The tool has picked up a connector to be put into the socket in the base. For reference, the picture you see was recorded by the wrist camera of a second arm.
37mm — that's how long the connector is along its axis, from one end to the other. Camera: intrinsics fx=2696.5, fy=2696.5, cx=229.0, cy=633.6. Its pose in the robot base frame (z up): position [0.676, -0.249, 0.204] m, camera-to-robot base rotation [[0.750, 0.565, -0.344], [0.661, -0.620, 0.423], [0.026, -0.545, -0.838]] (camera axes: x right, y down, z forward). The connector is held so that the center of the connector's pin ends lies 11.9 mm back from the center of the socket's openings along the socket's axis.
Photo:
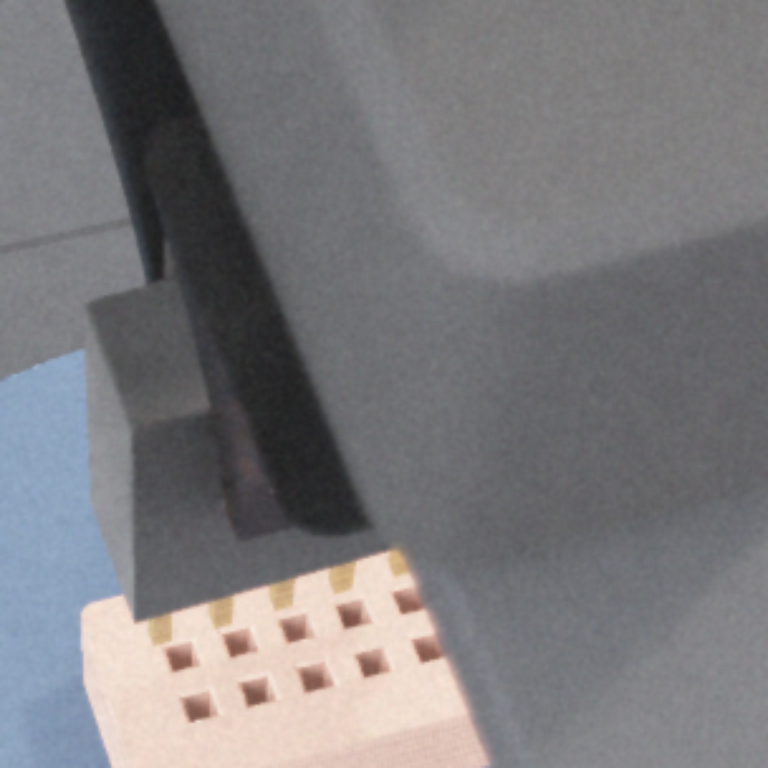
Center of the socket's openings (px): [335, 643]
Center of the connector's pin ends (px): [299, 566]
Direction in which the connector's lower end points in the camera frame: [-0.03, 0.46, 0.89]
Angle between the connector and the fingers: 0 deg
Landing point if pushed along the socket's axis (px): [293, 646]
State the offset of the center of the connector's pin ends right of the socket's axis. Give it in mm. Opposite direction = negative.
-3.5
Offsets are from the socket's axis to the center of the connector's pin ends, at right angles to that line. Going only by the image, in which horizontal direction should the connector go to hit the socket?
Rightward
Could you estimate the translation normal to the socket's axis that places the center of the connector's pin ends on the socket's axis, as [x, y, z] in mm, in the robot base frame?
[2.4, 2.6, 0.0]
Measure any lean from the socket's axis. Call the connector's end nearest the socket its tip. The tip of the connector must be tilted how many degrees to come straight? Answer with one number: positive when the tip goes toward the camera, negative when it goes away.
+6°
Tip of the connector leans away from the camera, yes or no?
Yes
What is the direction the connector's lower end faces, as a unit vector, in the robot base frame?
[-0.07, 0.07, -1.00]
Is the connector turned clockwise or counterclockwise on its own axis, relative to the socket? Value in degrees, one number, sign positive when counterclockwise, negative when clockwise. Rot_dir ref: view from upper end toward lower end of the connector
1
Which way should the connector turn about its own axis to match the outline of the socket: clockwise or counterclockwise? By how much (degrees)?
Clockwise, 1 deg
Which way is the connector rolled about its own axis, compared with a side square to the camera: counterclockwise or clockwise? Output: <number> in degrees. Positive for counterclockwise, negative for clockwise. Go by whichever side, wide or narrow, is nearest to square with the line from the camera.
24
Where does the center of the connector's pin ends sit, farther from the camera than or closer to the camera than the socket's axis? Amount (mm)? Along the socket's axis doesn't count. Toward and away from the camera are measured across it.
Closer, 0.7 mm
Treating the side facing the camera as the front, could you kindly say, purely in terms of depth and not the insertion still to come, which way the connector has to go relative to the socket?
Toward the back
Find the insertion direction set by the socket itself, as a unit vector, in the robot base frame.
[0.00, 0.00, -1.00]
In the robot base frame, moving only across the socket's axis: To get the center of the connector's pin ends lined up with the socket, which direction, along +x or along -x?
+x
